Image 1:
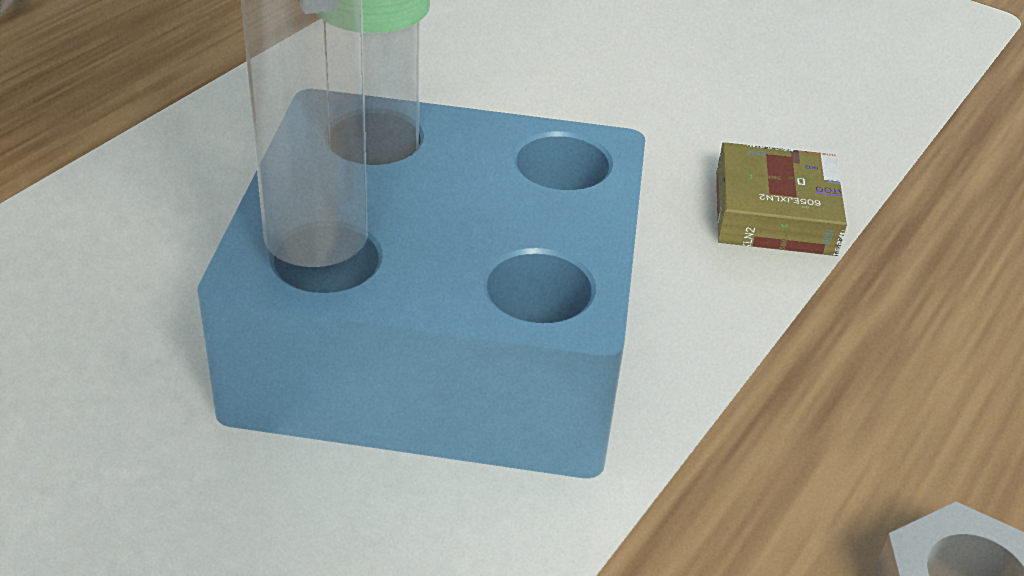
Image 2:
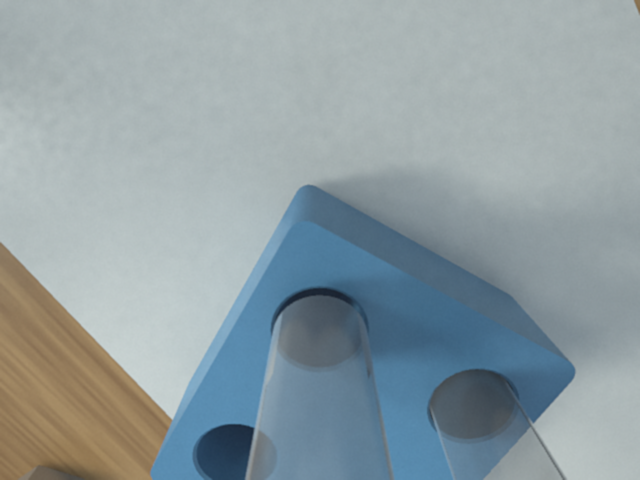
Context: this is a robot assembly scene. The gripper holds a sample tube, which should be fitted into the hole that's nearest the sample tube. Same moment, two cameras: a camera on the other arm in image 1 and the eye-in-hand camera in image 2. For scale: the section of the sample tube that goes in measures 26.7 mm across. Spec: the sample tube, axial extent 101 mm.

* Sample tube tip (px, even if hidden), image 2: [320, 336]
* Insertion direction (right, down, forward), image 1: [-0.06, 0.75, 0.65]
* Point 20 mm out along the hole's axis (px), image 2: [319, 370]
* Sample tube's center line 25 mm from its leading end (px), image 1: [311, 157]
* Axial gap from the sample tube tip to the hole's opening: 7.0 mm
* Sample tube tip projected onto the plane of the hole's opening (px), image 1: [317, 257]
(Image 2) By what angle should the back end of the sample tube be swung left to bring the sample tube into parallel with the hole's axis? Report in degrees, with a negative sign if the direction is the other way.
0
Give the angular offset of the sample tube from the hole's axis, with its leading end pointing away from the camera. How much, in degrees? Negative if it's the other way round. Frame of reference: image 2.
0
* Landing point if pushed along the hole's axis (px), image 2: [320, 323]
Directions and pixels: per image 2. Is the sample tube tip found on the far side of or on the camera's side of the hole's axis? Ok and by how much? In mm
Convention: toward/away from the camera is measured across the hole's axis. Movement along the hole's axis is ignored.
2.4 mm to the camera's side
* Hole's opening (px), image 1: [326, 255]
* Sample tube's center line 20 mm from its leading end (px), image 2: [320, 380]
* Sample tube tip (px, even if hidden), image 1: [316, 236]
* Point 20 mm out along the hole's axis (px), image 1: [323, 195]
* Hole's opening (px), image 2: [319, 330]
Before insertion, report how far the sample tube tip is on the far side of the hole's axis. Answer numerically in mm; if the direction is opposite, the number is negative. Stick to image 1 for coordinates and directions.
-0.5
